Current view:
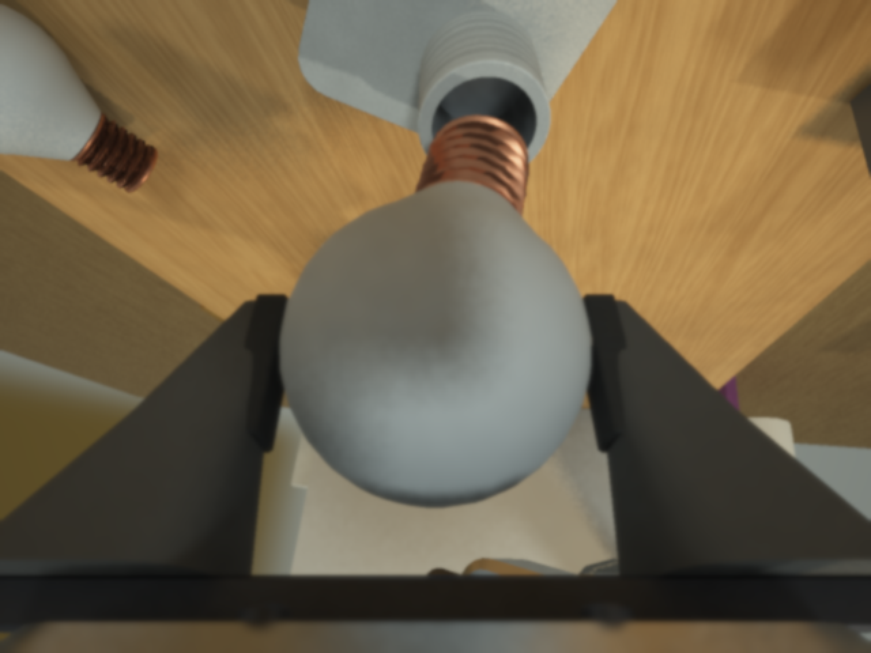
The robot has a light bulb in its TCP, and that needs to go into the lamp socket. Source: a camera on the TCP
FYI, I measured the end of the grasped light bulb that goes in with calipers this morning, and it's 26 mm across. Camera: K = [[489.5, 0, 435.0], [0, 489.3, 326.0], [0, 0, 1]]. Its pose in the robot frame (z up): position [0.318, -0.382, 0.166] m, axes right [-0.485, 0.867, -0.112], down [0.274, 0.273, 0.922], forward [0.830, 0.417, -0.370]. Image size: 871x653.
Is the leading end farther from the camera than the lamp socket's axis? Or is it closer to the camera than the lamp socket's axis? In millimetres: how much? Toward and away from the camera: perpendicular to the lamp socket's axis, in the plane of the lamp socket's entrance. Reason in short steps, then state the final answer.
Leading end at (479, 159), lamp socket at (483, 129)
Gap along the axis ≈ 10.5 mm
Pushed straight in, it lands at (476, 136)
Its miss has a component of 6.0 px farther from the camera
Scale that way ≈ 3.43 px/mm
Offset = 6.0 / 3.43 = 1.7 mm
Answer: Farther, 1.7 mm

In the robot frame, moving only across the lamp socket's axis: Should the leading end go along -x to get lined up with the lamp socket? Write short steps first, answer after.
Move right ≈ 2.0 mm, along [-0.61, 0.78, -0.15]
Move farther from the camera ≈ -1.7 mm, along [0.74, 0.63, 0.23]
x: 2.0 × -0.61 + -1.7 × 0.74 = -2.5 mm
Answer: Yes

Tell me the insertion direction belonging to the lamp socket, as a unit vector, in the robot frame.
[0.27, 0.03, -0.96]

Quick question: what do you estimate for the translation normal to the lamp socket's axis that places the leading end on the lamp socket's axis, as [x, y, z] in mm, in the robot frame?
[-2.5, 0.4, -0.7]

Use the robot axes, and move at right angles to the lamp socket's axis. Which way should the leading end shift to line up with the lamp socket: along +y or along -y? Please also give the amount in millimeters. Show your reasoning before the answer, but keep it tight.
Move right ≈ 2.0 mm, along [-0.61, 0.78, -0.15]
Move farther from the camera ≈ -1.7 mm, along [0.74, 0.63, 0.23]
y: 2.0 × 0.78 + -1.7 × 0.63 = 0.5 mm
Answer: +y, 0.5 mm

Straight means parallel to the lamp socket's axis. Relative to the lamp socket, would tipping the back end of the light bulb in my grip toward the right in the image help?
Yes

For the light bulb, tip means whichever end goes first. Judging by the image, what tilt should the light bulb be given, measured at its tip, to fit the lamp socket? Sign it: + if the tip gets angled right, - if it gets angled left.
-11°

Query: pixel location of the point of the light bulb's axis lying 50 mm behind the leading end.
(443, 314)

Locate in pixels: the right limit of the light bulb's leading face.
(526, 158)

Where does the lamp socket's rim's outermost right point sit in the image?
(536, 121)

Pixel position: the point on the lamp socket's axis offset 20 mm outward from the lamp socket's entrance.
(488, 176)

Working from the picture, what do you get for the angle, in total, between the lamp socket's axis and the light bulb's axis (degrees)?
11°
